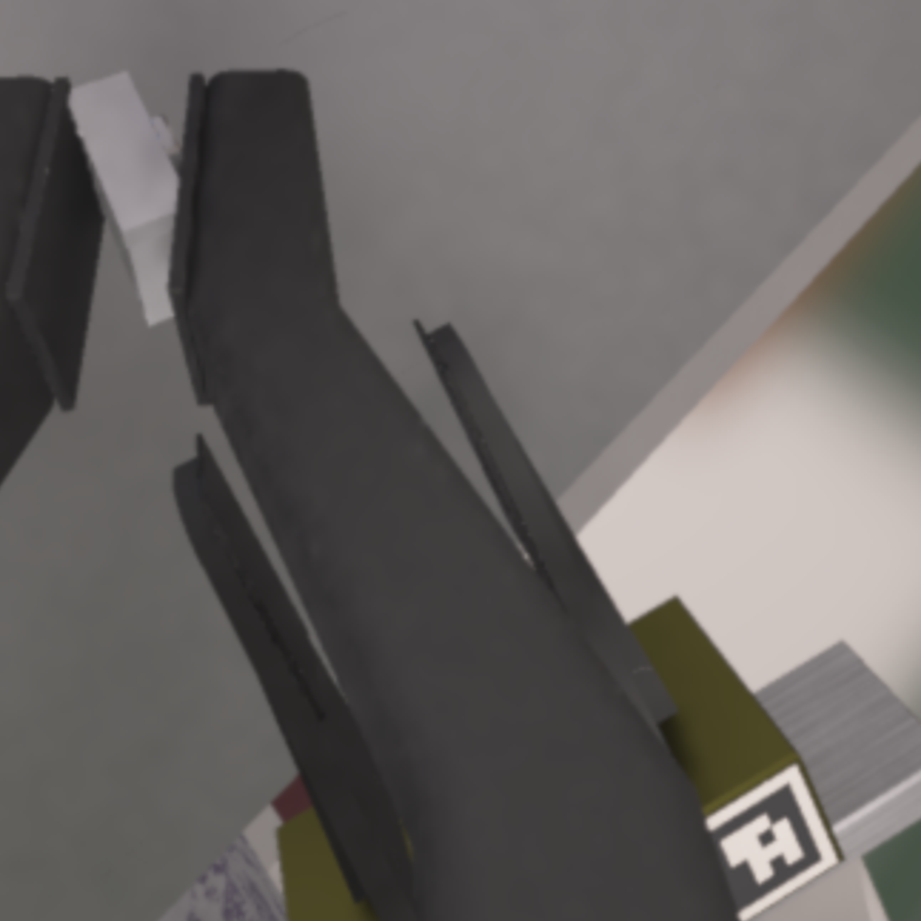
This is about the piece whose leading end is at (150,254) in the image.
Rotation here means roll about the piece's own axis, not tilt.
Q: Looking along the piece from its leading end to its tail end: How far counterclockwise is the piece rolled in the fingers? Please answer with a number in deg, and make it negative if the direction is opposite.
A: -25
